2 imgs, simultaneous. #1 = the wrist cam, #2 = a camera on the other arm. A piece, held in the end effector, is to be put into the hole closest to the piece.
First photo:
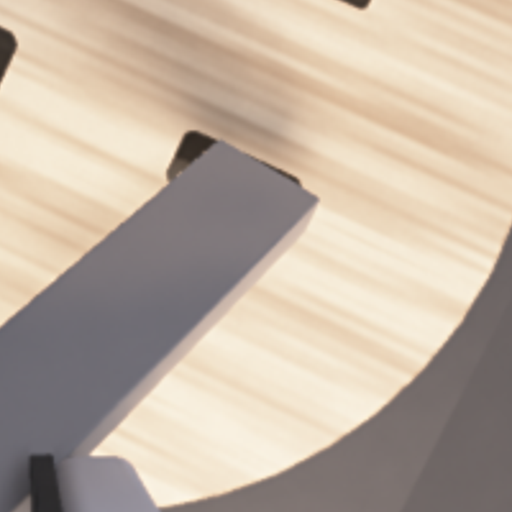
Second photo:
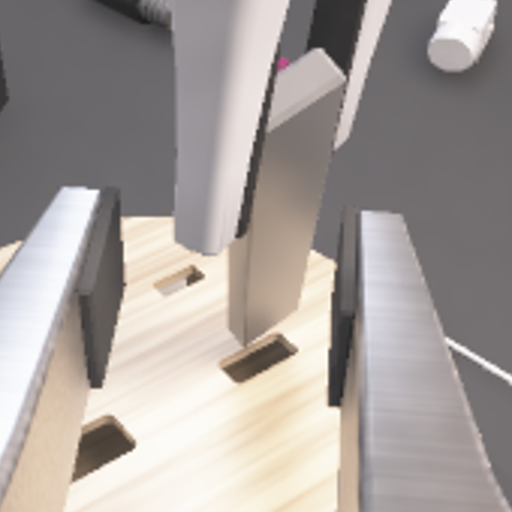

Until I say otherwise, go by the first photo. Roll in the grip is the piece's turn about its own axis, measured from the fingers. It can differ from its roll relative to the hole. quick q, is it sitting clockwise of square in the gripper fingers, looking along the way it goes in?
yes

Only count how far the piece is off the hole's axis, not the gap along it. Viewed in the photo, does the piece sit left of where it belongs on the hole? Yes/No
No

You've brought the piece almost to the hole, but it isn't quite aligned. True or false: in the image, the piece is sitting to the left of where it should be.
False

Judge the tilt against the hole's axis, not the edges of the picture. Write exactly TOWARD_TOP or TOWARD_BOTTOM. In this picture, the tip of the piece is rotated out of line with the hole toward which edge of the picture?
TOWARD_TOP

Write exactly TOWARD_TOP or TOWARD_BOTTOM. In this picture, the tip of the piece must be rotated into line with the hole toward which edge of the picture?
TOWARD_BOTTOM

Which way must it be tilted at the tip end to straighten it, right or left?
left

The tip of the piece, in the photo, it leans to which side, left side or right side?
right

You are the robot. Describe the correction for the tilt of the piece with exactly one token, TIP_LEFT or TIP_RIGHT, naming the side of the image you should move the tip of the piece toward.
TIP_LEFT

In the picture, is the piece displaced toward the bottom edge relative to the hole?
No

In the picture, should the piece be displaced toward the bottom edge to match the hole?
Yes
